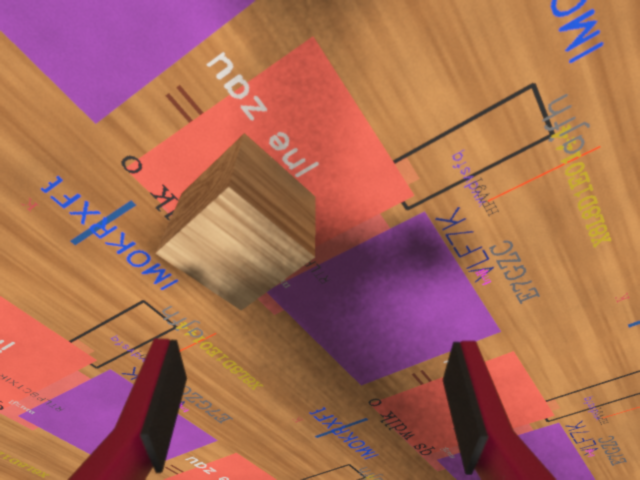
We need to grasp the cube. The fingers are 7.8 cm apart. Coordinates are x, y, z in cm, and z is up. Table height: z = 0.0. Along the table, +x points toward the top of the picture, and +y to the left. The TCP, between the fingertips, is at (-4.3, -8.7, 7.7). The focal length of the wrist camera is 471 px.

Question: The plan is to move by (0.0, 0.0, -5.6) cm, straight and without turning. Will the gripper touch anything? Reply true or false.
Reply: true

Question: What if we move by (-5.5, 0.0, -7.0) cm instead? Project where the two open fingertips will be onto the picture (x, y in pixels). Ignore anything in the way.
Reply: (236, 314) and (397, 315)

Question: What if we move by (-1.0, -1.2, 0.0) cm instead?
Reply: (228, 379) and (480, 381)
